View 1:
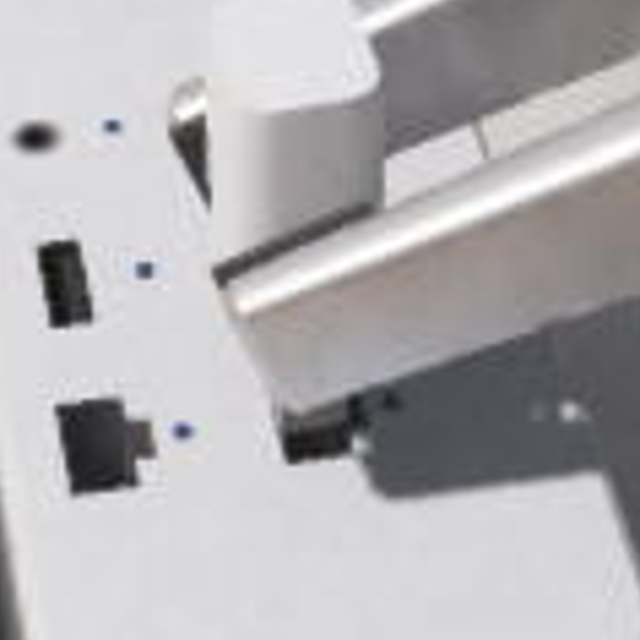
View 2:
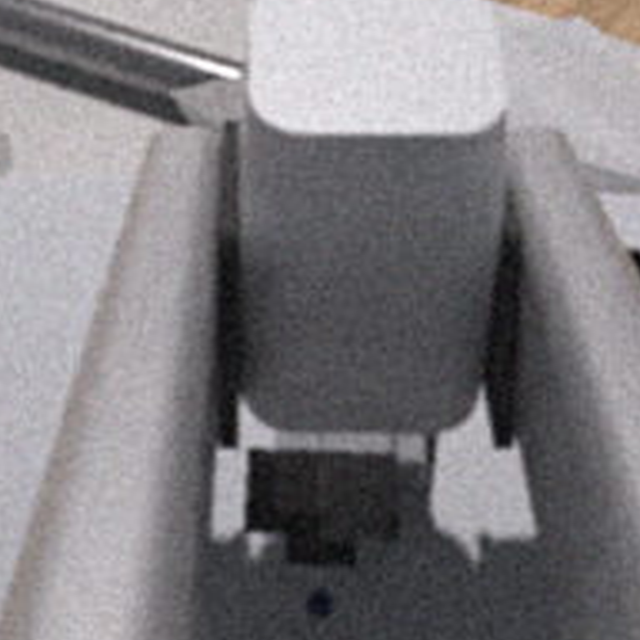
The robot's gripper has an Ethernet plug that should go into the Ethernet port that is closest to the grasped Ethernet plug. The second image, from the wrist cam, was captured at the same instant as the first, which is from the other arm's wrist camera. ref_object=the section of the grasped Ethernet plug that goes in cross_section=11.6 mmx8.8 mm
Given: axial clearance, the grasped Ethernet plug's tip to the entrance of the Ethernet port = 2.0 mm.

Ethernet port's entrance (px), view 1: [308, 414]
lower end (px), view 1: [299, 385]
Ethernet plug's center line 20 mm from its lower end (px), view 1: [296, 241]
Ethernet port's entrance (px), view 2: [322, 492]
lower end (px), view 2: [350, 472]
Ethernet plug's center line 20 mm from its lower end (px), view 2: [360, 304]
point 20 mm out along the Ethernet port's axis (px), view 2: [326, 334]
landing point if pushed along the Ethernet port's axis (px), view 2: [350, 487]
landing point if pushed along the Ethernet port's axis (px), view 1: [298, 399]
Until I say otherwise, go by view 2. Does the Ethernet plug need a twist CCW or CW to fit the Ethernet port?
It needs a 2.4° twist CW.
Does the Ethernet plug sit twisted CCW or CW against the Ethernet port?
It sits twisted 2.4° CCW.
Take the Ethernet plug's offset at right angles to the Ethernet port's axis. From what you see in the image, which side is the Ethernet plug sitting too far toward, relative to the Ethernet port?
The right
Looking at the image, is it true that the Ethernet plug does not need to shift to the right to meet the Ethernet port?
Yes
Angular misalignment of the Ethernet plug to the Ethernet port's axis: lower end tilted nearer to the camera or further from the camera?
nearer
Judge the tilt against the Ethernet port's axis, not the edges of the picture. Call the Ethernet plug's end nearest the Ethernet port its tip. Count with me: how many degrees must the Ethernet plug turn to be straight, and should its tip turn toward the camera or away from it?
1.8 degrees, away from the camera.
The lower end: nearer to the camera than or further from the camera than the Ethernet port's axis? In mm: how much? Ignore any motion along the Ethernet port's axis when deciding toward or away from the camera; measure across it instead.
further, 1 mm
